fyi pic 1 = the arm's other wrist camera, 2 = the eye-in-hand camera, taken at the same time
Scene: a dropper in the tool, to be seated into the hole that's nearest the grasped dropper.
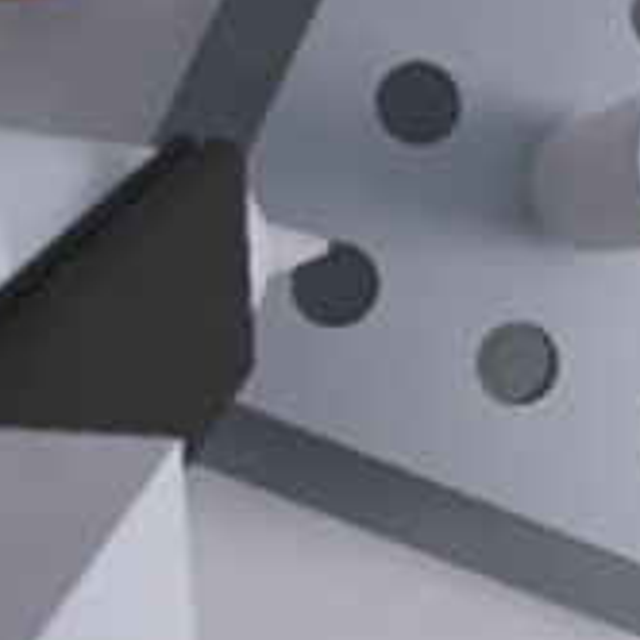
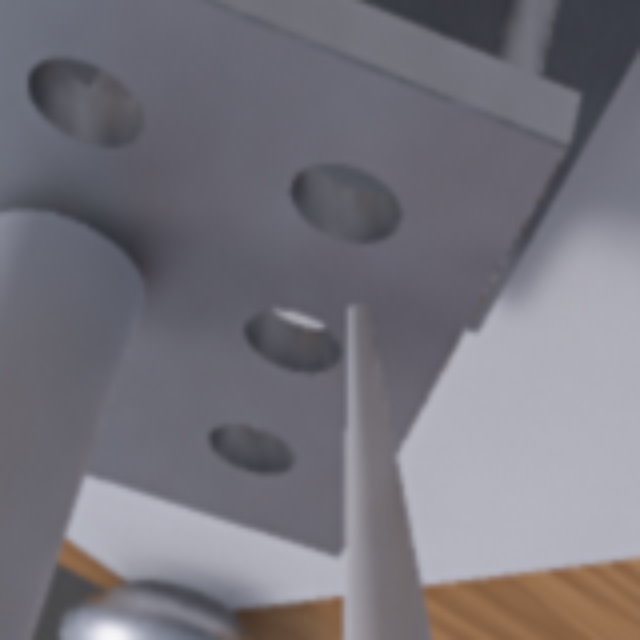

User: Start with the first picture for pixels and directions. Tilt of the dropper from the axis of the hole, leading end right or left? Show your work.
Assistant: Leading end at (320, 245)
50 mm back along its center line: (186, 254)
If it were straight, that would be at (355, 235)
The difference has a component of 168.4 px left
At about 11.49 px/mm, that's 168.4 / 11.49 = 14.7 mm
Its back end leans asin(14.7 / 50) = 17° that way, so its leading end points right
=> right
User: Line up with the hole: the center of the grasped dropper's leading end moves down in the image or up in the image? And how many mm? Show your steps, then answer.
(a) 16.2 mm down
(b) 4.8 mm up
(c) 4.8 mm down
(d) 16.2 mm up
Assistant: Leading end at (320, 245), hole at (335, 284)
Gap along the axis ≈ 8.8 mm
Pushed straight in, it lands at (315, 247)
Its miss has a component of 37.7 px up in the image
Scale that way ≈ 7.87 px/mm
Offset = 37.7 / 7.87 = 4.8 mm
=> c
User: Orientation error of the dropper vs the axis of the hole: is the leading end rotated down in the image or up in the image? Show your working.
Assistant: Leading end at (320, 245)
50 mm back along its center line: (186, 254)
If it were straight, that would be at (355, 235)
The difference has a component of 19.8 px down in the image
At about 11.09 px/mm, that's 19.8 / 11.09 = 1.8 mm
Its back end leans asin(1.8 / 50) = 2° that way, so its leading end points up in the image
=> up
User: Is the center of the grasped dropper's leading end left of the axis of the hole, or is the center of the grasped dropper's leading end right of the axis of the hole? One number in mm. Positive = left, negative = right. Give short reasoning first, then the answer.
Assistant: Leading end at (320, 245), hole at (335, 284)
Gap along the axis ≈ 8.8 mm
Pushed straight in, it lands at (315, 247)
Its miss has a component of 19.8 px left
Scale that way ≈ 8.08 px/mm
Offset = 19.8 / 8.08 = 2.5 mm
=> 2.5
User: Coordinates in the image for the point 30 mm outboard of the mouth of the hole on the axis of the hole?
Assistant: (355, 286)
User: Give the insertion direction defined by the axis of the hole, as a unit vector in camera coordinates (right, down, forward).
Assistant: [-0.30, 0.03, 0.96]
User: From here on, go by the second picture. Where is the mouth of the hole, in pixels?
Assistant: (346, 204)
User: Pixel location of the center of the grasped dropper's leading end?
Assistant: (358, 310)
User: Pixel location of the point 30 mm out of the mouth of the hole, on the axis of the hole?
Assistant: (273, 462)
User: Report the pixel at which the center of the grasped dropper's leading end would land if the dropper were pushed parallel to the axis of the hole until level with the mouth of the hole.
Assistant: (377, 240)
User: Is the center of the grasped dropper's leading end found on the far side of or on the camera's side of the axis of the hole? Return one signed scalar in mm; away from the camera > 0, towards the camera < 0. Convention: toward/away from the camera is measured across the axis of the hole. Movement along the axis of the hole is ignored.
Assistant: 3.7
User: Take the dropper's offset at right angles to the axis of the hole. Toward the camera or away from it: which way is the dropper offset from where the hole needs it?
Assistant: Away
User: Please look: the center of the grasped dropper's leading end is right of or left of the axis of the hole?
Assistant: right
